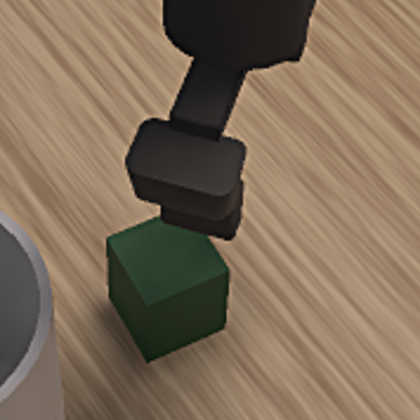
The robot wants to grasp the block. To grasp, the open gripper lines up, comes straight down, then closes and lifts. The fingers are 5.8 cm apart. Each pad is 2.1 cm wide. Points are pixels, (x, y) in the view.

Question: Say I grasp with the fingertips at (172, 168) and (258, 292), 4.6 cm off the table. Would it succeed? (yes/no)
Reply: no
